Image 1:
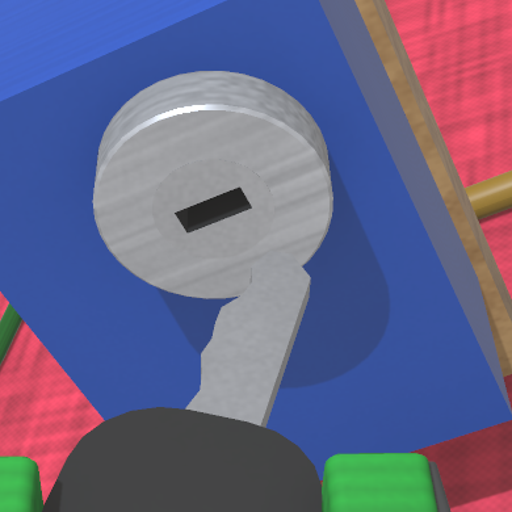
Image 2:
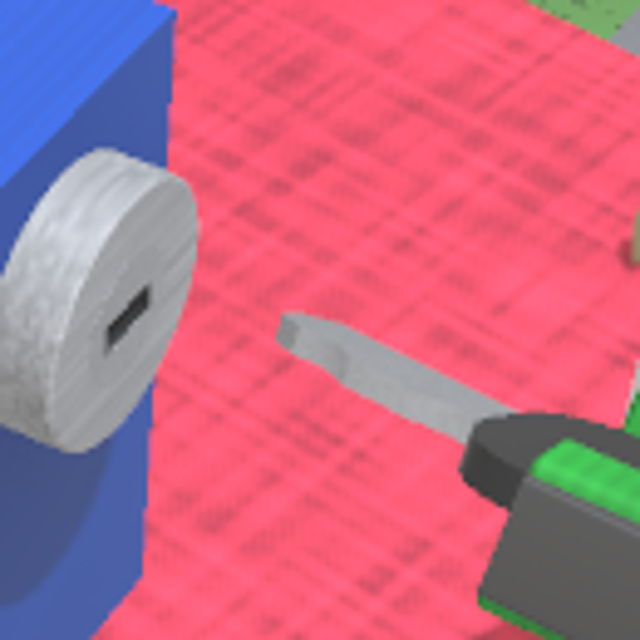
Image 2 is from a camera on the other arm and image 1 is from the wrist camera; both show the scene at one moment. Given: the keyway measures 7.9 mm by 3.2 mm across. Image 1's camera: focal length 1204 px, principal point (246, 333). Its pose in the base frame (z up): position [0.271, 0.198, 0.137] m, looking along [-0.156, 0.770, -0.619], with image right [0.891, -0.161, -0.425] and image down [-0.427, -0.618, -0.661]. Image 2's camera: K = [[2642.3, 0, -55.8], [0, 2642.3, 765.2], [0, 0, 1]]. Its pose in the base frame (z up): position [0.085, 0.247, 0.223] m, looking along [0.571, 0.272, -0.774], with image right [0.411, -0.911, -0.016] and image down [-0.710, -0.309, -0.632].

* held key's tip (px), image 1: (280, 262)
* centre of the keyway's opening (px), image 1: (213, 210)
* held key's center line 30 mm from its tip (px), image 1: (197, 483)
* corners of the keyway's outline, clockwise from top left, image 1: (174, 212), (240, 186), (252, 207), (187, 233)
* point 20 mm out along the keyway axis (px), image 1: (213, 335)
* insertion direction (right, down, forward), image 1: [-0.02, -0.68, 0.74]
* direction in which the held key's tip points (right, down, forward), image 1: [0.25, -0.64, 0.72]
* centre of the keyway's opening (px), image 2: (127, 317)
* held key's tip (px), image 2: (286, 326)
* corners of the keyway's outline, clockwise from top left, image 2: (150, 279), (149, 306), (103, 356), (105, 329)
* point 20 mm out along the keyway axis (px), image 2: (328, 400)
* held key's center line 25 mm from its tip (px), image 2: (510, 440)
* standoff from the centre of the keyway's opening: 12 mm
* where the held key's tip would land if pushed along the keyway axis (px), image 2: (167, 278)
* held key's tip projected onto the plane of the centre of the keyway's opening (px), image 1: (275, 190)

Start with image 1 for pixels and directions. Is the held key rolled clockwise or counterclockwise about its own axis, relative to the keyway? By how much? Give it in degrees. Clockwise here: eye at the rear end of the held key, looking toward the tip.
clockwise, 27 degrees

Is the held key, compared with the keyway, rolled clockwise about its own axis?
yes

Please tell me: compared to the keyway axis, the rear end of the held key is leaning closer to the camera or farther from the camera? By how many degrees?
closer, 1 degree

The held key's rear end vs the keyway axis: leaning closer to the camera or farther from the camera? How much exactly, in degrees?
closer, 1 degree

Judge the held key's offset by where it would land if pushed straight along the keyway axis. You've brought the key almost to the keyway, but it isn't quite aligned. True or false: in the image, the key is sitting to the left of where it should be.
False

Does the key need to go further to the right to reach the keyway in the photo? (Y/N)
N

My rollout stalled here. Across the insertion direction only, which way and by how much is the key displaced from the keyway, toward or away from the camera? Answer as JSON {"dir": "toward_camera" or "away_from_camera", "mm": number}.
{"dir": "toward_camera", "mm": 2}

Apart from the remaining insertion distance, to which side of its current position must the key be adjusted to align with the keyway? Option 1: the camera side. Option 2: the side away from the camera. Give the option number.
2

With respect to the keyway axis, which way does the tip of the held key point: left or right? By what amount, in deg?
right, 15 degrees
